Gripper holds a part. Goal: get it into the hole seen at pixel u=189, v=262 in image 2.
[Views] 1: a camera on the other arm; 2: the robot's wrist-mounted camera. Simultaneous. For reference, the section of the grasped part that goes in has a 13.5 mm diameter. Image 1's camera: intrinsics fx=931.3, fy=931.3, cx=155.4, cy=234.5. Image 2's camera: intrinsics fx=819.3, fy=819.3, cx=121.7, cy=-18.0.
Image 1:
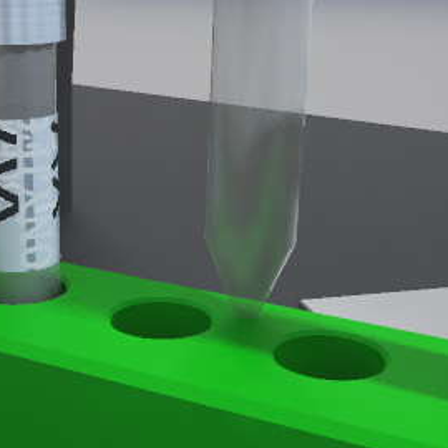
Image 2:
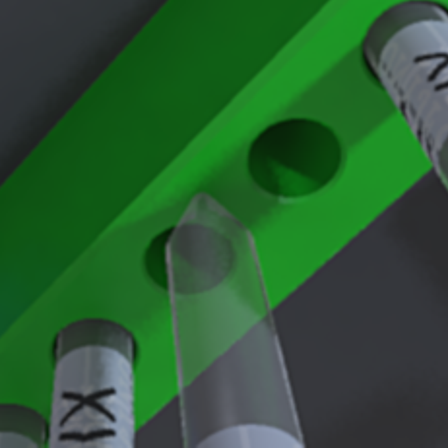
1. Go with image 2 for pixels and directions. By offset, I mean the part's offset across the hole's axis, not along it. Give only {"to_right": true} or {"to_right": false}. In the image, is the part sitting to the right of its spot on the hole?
{"to_right": true}

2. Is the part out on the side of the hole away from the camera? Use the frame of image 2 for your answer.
No

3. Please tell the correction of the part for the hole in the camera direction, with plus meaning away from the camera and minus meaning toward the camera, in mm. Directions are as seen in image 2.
+12 mm
